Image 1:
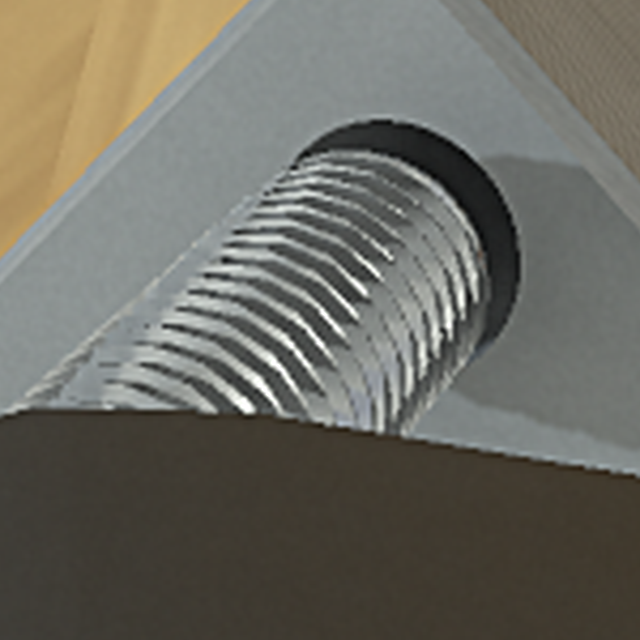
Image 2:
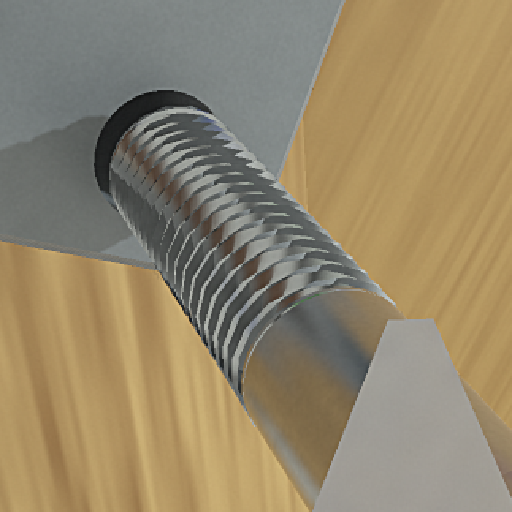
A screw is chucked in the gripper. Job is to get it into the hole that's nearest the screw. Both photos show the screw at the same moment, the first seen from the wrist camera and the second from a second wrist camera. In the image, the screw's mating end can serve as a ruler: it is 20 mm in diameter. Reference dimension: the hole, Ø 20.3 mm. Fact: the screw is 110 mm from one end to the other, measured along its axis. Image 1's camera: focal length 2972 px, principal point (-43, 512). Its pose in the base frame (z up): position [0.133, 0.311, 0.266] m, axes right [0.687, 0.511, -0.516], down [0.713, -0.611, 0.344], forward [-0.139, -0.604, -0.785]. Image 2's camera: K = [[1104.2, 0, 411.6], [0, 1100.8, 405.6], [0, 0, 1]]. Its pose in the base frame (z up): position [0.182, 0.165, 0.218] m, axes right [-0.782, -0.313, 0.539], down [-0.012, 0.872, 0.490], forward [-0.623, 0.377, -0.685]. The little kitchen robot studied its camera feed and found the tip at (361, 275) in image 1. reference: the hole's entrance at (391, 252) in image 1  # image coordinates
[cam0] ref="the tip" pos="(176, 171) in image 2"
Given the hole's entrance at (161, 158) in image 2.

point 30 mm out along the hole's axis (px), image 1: (211, 376)
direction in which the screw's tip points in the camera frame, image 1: [0.42, -0.39, 0.82]
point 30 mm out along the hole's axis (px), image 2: (251, 236)
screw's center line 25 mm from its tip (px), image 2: (232, 243)
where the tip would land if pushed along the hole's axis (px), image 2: (161, 158)
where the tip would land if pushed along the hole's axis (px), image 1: (392, 254)
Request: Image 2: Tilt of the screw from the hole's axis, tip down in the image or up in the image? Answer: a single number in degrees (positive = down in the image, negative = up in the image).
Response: 0
